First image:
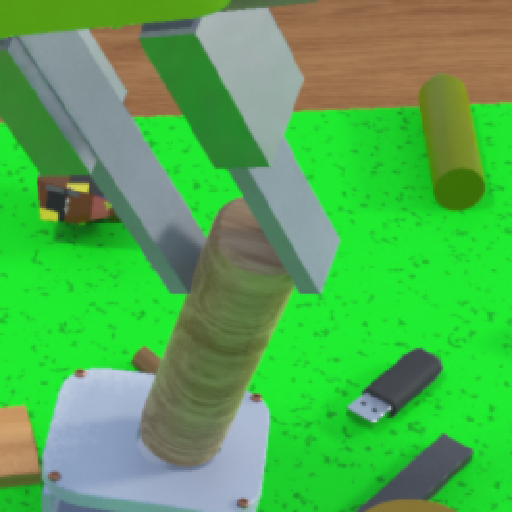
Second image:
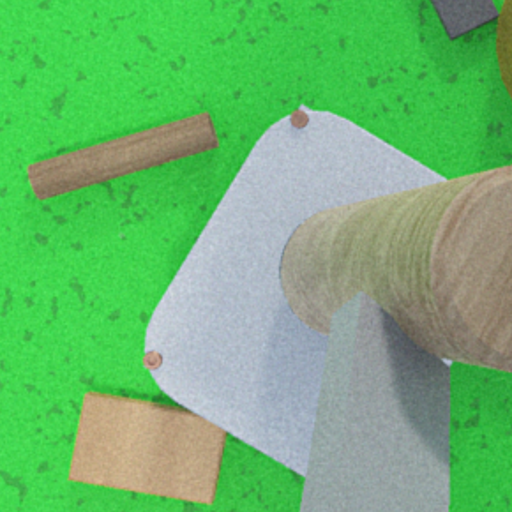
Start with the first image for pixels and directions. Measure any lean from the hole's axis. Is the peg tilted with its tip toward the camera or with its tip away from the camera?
It's tilted 13° with its tip away from the camera.

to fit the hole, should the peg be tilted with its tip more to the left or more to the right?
right

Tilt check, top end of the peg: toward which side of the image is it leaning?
Right

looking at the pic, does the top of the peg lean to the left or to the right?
right
